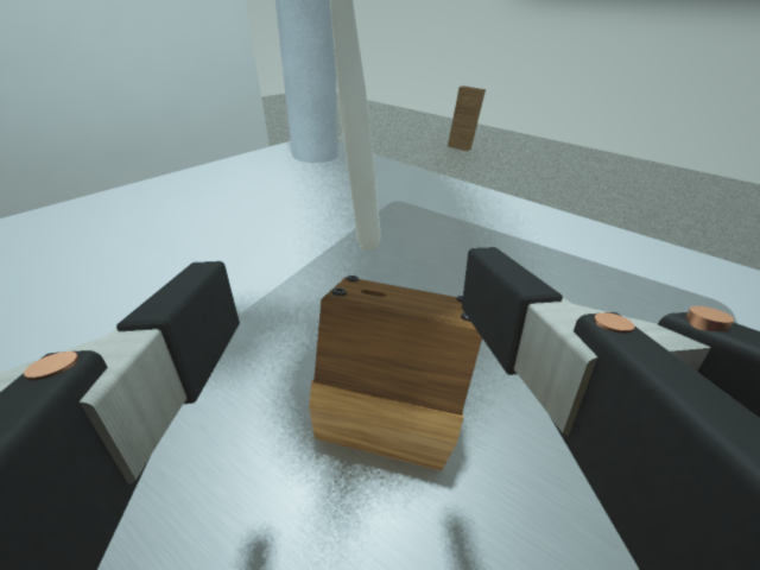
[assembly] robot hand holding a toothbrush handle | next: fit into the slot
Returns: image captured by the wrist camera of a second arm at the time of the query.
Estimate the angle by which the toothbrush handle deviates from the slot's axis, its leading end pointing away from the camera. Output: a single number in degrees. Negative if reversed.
11
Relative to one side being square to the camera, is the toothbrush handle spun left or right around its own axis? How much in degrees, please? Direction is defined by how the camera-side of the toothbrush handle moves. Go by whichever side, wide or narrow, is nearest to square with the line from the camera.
right, 12°
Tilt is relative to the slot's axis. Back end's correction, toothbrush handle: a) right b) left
a
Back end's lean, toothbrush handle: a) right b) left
b
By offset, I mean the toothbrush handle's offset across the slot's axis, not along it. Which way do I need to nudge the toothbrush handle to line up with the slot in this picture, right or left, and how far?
Right, 3.8 mm
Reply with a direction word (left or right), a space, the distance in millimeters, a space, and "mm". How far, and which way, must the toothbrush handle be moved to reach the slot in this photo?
right 3.8 mm
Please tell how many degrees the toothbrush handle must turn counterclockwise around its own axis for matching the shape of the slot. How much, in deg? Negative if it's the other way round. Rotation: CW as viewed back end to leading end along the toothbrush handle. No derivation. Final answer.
-26
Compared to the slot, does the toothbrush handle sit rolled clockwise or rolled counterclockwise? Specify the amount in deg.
counterclockwise, 26°
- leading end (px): [370, 248]
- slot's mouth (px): [373, 293]
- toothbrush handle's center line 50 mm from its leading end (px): [353, 103]
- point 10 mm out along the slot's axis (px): [376, 270]
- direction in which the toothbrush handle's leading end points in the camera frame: [0.09, 0.88, 0.47]
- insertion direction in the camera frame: [-0.14, 0.94, 0.30]
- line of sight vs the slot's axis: 71°
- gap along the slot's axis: 18.6 mm
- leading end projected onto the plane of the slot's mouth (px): [364, 291]
